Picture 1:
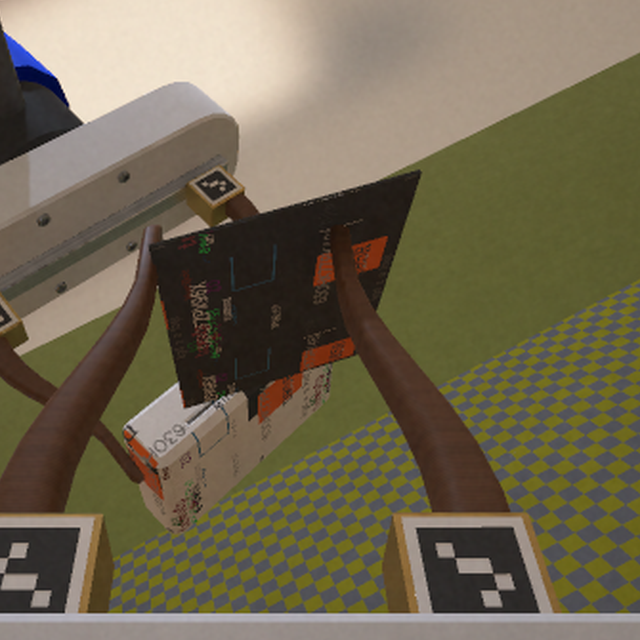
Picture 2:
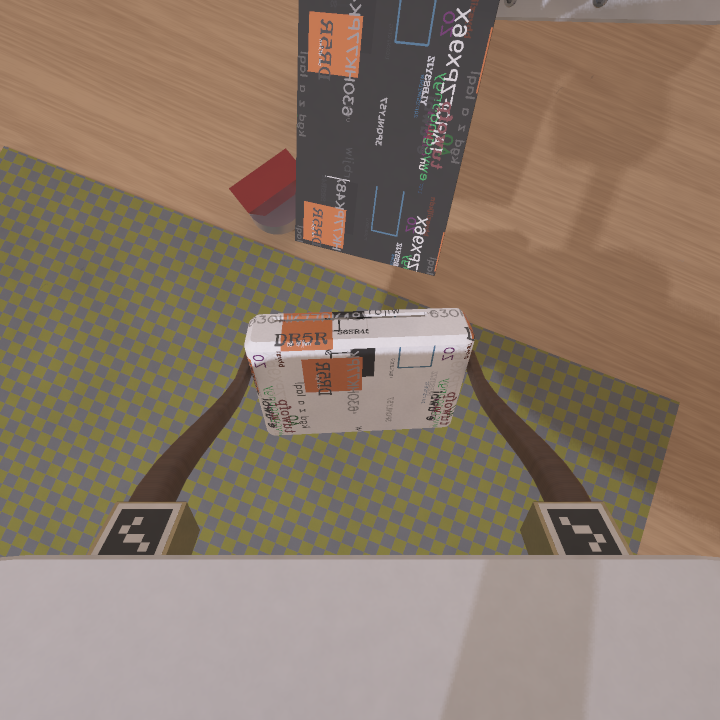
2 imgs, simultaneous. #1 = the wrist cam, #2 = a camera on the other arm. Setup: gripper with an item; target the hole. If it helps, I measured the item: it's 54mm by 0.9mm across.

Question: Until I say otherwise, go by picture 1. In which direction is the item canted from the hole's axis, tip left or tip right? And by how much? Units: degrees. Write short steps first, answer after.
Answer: Tip at [274, 379]
50 mm back along its center line: [281, 297]
If it were straight, that would be at [273, 263]
The difference has a component of 6.2 px right
At about 4.31 px/mm, that's 6.2 / 4.31 = 1.4 mm
Its back end leans asin(1.4 / 50) = 2° that way, so its tip points left
Answer: left, 2°
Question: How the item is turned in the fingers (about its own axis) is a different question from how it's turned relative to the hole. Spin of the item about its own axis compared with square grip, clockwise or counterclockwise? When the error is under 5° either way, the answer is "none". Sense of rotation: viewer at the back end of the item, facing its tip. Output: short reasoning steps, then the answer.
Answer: Across its tip, its midline runs from [188, 406] to [357, 353]
Square in the fingers, that would run from [185, 379] to [364, 379]
So it's rolled about 18° counterclockwise
Answer: counterclockwise
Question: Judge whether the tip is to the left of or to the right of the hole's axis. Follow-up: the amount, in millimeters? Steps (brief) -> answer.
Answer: Tip at [274, 379], hole at [252, 368]
Gap along the axis ≈ 15.1 mm
Pushed straight in, it lands at [275, 407]
Its miss has a component of 21.7 px right
Scale that way ≈ 3.25 px/mm
Offset = 21.7 / 3.25 = 6.7 mm
Answer: right, 6.7 mm
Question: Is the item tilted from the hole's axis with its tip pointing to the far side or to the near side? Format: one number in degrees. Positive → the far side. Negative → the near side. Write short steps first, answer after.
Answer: If it were straight, the item would be seen about 33° from end-on
It's seen about 22° from end-on
Its back end leans 33 - 22 = 11° to the near side, so its tip points to the far side
Answer: 11
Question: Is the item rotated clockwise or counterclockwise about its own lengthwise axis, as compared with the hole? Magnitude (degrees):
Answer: clockwise, 26°
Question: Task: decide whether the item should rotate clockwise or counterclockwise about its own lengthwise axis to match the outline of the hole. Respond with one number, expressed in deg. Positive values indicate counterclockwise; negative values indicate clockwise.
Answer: 26
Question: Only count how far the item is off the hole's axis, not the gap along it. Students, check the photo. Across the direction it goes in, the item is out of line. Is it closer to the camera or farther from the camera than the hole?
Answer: Closer
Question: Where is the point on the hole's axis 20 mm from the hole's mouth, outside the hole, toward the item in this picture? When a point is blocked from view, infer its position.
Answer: [250, 330]
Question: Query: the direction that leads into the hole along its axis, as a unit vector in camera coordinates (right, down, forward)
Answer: [0.04, 0.67, 0.74]
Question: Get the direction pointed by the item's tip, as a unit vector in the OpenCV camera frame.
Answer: [0.01, 0.51, 0.86]
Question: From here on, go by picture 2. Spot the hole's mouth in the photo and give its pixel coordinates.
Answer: [350, 316]
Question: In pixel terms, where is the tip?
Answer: [361, 257]
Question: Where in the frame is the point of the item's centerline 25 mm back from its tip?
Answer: [370, 182]
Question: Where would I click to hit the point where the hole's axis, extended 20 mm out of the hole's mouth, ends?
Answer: [349, 268]
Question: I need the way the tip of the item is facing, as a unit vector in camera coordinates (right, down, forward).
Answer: [-0.11, 0.81, 0.57]
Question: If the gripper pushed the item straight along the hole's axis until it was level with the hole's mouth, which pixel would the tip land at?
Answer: [361, 292]
